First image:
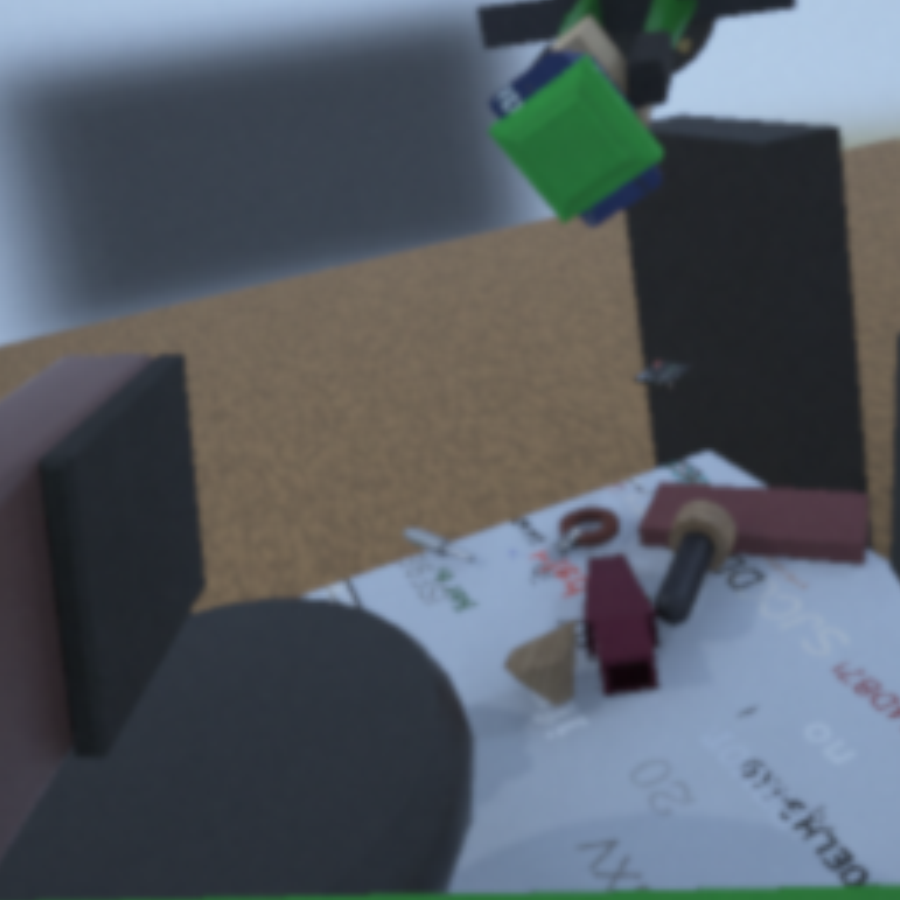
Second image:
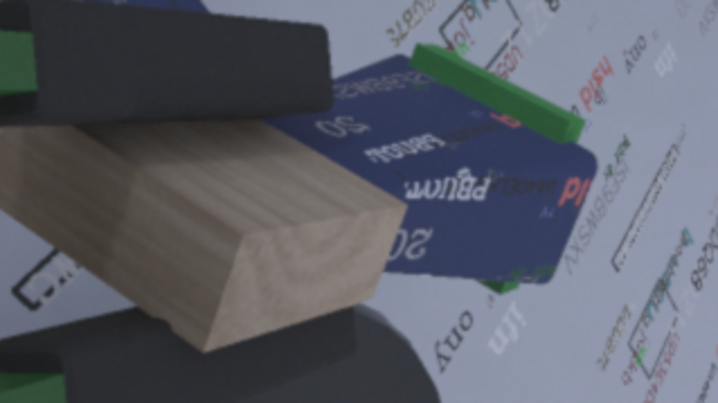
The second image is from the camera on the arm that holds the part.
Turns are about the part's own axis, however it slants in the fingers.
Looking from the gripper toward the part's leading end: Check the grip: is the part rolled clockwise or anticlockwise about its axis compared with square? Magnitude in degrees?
clockwise, 30°
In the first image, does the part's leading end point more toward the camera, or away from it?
toward
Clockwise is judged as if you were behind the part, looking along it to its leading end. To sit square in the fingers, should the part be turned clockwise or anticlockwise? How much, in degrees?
anticlockwise, 30°
